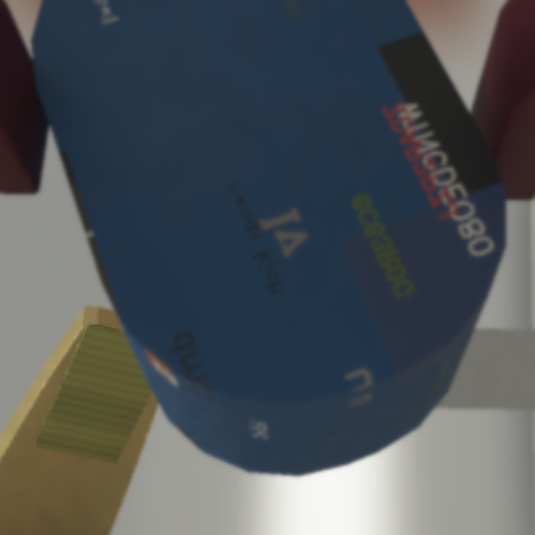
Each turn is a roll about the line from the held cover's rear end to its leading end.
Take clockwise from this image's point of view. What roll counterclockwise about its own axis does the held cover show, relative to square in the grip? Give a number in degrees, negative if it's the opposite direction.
23
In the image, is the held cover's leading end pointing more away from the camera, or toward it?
away
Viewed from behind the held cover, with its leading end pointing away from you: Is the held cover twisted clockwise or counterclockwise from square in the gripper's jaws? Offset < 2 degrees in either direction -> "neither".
counterclockwise
